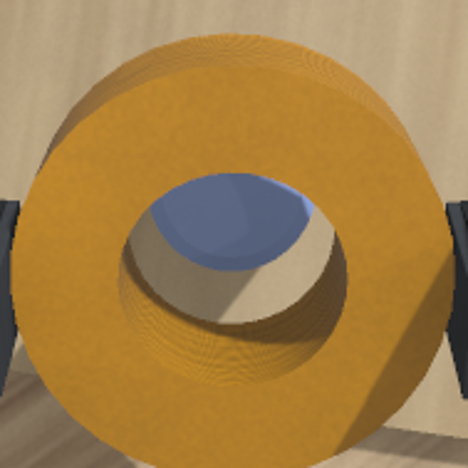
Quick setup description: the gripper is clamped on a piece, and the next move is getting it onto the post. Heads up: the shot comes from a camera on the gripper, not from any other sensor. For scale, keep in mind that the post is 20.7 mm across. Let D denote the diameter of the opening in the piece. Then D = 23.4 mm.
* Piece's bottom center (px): (231, 228)
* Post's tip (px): (231, 185)
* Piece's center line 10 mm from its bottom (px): (232, 261)
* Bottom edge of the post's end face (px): (231, 257)
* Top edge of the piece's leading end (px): (232, 33)
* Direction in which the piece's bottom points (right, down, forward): [-0.01, -0.26, 0.96]
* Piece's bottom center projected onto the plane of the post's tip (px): (231, 228)
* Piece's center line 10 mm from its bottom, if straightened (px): (231, 228)
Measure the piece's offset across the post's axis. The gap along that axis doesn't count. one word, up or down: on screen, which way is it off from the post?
down
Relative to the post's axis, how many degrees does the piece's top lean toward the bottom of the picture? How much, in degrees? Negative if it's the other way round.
20
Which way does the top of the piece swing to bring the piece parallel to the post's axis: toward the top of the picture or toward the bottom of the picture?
Up
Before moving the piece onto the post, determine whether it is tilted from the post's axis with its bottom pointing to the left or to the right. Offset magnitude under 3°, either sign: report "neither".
neither
